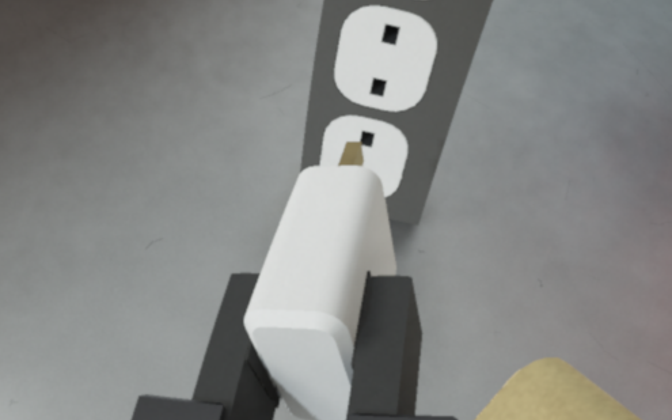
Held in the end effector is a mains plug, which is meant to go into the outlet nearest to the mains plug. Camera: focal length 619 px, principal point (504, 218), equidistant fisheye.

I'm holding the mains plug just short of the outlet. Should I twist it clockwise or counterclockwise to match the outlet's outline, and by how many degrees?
Clockwise, 18 degrees.
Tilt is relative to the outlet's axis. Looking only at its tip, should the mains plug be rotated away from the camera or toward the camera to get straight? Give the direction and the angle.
Toward the camera, 4°
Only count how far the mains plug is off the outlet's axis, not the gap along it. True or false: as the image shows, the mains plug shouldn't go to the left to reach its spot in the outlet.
False
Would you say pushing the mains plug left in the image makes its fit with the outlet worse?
No
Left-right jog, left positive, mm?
2.9 mm
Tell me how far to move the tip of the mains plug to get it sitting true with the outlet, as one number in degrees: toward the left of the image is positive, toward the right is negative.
2°
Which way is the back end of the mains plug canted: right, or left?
It's canted left.
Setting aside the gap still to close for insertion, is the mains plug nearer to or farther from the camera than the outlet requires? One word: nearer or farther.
farther
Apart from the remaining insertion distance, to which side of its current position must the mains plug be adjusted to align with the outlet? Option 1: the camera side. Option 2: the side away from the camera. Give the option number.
1
